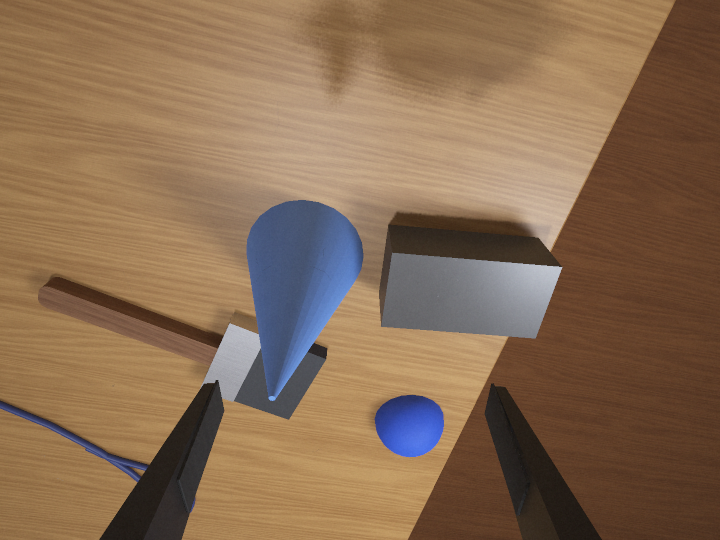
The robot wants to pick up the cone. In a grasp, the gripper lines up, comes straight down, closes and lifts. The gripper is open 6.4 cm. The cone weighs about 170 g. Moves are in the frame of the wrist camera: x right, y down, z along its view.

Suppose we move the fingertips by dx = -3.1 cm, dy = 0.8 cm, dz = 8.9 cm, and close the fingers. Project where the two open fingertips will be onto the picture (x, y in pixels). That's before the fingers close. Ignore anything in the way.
(214, 355) and (358, 356)

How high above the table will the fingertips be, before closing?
9.9 cm

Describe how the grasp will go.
It's held firmly, and lifts cleanly.
